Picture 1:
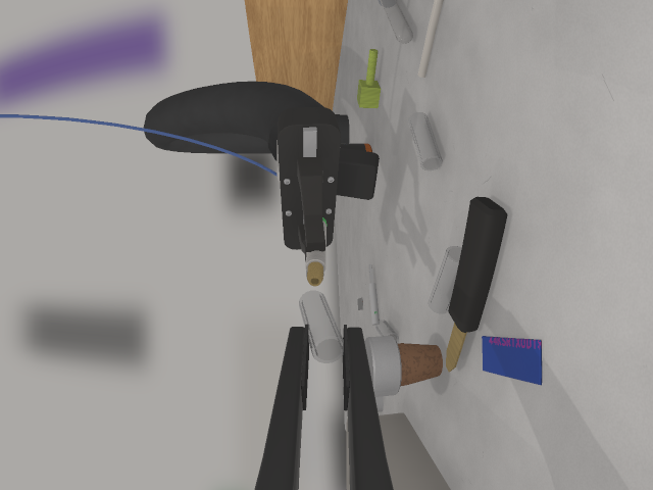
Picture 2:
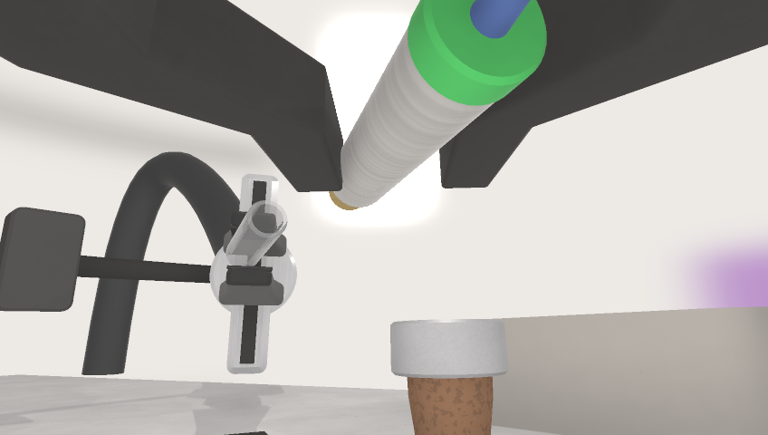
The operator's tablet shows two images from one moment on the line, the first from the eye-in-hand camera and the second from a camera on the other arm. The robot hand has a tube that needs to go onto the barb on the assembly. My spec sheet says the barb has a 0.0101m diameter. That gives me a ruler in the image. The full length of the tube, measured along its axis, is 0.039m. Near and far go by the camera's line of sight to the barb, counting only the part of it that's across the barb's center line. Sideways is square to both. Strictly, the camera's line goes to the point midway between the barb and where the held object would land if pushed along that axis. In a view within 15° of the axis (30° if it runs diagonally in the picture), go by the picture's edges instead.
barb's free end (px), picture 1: (314, 281)
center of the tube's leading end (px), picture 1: (312, 302)
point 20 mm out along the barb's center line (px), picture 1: (313, 303)
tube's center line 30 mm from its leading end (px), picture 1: (324, 337)
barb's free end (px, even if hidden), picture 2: (346, 193)
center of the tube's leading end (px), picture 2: (267, 218)
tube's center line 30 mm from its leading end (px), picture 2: (248, 246)
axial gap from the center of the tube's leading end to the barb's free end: 40.4 mm
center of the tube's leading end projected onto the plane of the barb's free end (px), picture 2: (271, 188)
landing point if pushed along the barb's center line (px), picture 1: (315, 255)

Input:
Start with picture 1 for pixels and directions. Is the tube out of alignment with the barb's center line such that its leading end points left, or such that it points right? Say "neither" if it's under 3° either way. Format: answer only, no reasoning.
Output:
left

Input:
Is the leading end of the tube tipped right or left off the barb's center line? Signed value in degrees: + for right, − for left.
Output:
-11

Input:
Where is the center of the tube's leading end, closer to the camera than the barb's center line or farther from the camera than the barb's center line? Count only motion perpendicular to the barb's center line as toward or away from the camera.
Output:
closer

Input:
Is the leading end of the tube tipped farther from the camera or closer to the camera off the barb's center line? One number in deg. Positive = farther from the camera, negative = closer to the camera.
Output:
13

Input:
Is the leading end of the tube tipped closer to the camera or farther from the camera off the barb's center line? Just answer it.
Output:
farther
